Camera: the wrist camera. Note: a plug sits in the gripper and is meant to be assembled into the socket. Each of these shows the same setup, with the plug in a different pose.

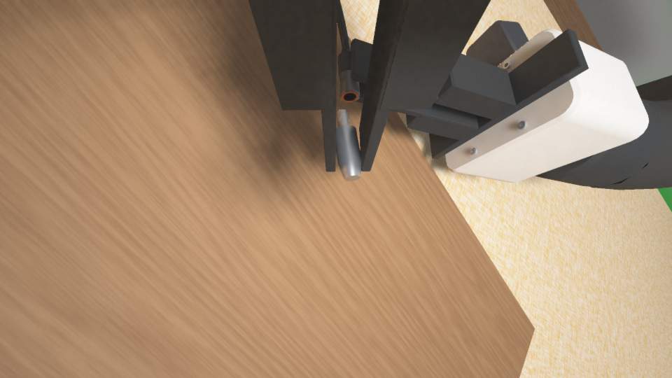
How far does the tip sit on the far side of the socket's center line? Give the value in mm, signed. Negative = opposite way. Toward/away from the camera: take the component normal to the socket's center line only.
0
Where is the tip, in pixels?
(341, 111)
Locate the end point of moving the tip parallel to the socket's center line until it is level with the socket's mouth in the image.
(341, 97)

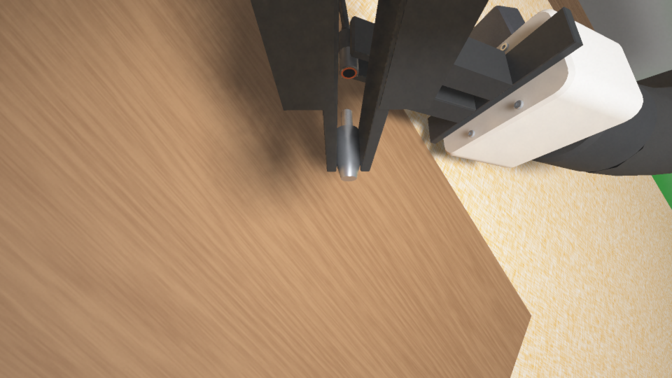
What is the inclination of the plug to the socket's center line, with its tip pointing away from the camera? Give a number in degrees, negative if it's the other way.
0
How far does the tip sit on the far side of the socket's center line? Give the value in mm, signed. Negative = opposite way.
1
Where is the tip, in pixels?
(346, 110)
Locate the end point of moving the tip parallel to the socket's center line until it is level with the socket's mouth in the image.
(344, 75)

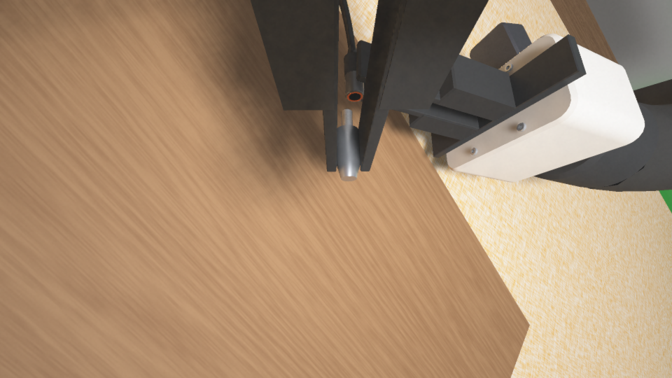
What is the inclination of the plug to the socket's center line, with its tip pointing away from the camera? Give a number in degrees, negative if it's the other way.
1
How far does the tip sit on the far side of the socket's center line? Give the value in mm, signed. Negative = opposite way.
-5
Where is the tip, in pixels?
(346, 110)
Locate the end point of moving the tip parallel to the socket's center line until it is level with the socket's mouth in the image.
(345, 91)

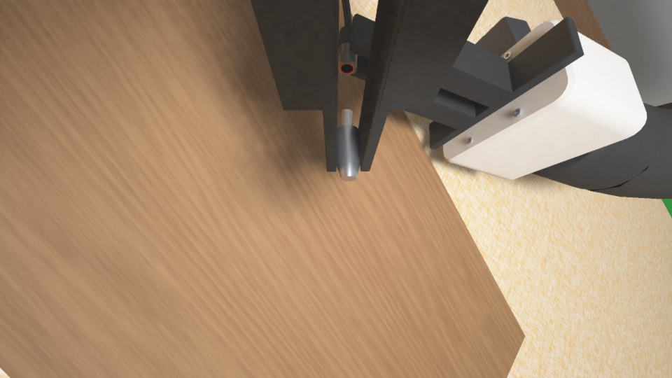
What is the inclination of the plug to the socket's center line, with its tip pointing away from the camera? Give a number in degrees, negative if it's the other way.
-2
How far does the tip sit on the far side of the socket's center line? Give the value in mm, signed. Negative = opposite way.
2
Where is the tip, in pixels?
(346, 110)
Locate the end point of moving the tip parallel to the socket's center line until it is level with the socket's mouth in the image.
(348, 71)

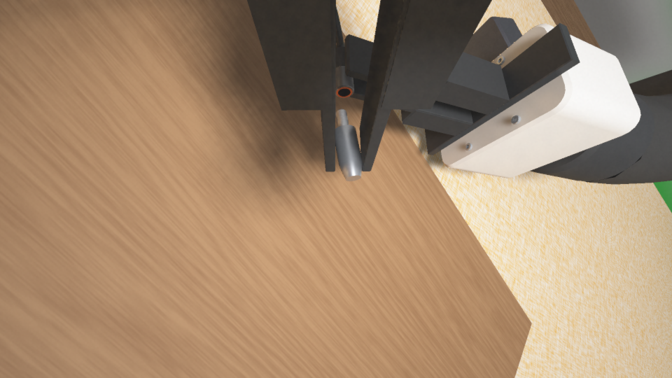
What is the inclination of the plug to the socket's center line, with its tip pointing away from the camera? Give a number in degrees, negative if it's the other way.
-1
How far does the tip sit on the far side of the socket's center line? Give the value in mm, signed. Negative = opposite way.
0
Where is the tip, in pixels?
(340, 111)
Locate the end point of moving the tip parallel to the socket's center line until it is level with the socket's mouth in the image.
(339, 92)

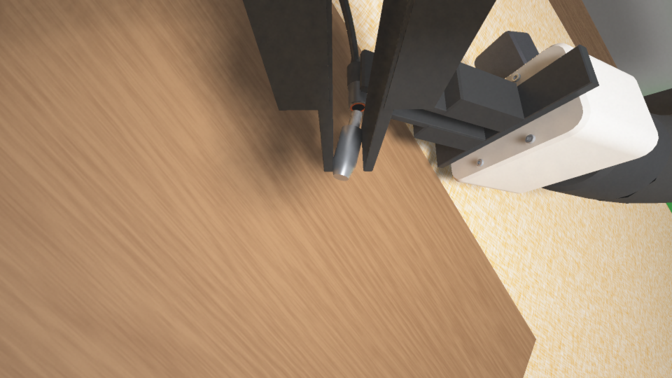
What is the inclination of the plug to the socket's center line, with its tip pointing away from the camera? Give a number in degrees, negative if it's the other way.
2
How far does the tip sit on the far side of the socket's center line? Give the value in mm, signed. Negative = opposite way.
-1
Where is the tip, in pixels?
(357, 112)
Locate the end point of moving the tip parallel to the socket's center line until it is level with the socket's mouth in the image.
(356, 106)

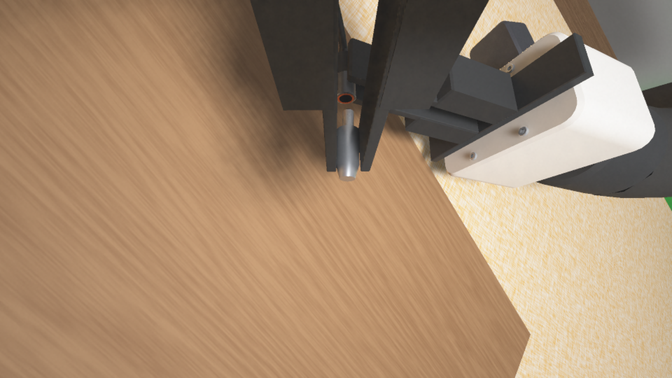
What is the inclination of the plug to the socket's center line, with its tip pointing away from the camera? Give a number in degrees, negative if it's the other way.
1
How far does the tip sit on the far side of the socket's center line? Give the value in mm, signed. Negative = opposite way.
3
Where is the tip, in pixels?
(348, 110)
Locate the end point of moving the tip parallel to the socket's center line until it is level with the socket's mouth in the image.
(348, 102)

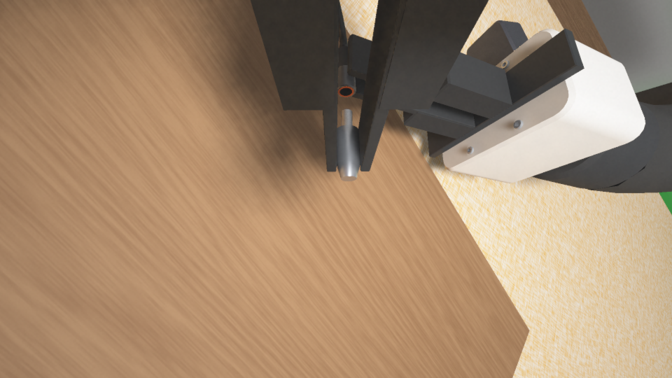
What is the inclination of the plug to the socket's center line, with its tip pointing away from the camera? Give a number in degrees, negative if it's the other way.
0
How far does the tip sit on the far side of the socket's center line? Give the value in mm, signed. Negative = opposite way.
0
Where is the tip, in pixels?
(346, 110)
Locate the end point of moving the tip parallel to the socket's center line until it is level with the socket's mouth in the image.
(345, 91)
